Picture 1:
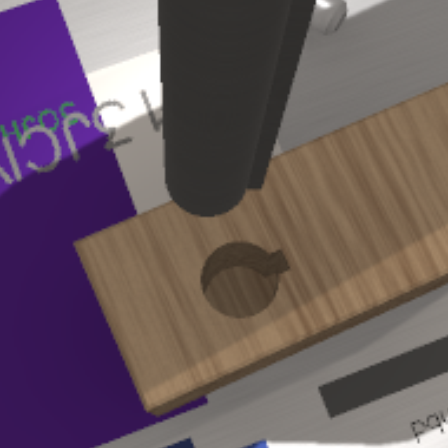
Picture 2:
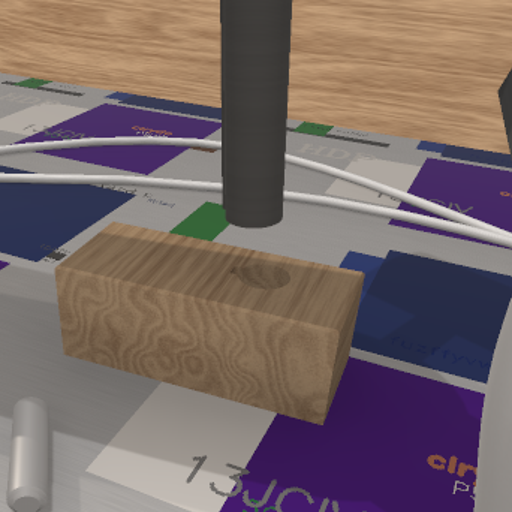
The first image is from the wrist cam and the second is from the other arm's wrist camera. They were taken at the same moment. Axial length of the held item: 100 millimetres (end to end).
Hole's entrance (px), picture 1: (239, 279)
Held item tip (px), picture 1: (206, 176)
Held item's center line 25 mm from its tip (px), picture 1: (211, 127)
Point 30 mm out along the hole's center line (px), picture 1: (241, 249)
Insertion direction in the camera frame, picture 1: [-0.05, 0.19, 0.98]
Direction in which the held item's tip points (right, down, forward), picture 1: [-0.11, 0.22, 0.97]
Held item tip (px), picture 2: (253, 216)
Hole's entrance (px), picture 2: (264, 276)
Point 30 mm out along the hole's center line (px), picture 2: (273, 179)
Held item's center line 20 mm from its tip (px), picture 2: (255, 139)
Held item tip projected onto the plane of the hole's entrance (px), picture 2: (246, 300)
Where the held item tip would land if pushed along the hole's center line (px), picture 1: (209, 210)

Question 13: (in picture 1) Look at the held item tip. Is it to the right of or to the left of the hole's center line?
Left

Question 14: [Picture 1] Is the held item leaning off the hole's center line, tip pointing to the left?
Yes

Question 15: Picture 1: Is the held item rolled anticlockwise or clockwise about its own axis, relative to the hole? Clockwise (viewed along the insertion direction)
Clockwise

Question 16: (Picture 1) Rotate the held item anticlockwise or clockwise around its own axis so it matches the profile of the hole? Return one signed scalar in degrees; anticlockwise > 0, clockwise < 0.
+26

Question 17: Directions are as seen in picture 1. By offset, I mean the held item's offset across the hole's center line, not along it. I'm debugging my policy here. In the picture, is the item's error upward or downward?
Upward

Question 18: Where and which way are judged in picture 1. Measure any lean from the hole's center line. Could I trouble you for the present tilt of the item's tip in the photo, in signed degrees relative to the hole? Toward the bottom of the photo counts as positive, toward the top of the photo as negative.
+2°

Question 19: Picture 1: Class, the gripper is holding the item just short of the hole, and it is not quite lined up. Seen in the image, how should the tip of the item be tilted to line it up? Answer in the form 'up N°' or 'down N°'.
up 2°

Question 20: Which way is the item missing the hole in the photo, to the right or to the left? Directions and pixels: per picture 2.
It's missing it to the left.
